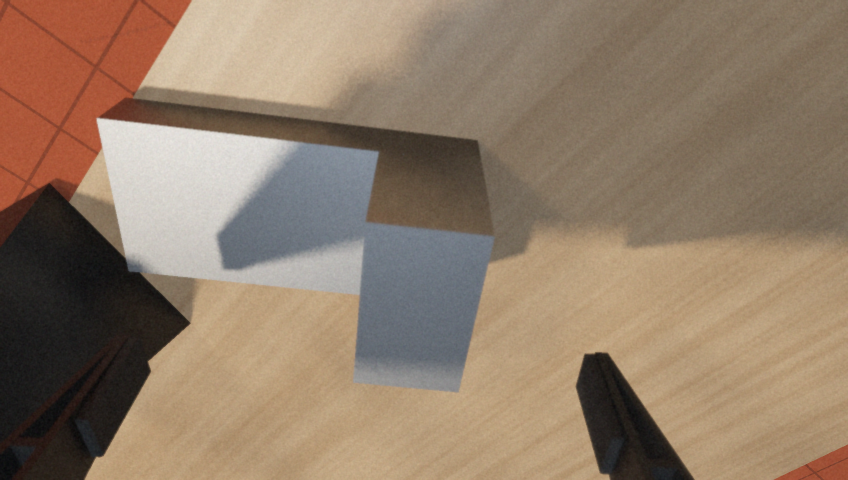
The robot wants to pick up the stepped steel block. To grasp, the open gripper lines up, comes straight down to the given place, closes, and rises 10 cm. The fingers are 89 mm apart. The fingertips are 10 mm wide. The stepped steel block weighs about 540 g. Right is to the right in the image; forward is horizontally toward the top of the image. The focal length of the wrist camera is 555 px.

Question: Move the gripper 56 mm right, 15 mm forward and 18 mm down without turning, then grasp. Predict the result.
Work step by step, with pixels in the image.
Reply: Open fingertips: [420, 245] and [826, 261]
Their height above the table: 24 mm
Way in: a finger hits the stepped steel block at [408, 317].
Answer: A finger hits the stepped steel block on the way in.

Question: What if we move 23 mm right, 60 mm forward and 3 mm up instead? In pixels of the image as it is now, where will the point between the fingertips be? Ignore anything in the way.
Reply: [498, 75]

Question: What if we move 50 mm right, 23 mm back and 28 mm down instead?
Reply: [565, 347]

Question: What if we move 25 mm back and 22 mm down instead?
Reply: [378, 368]
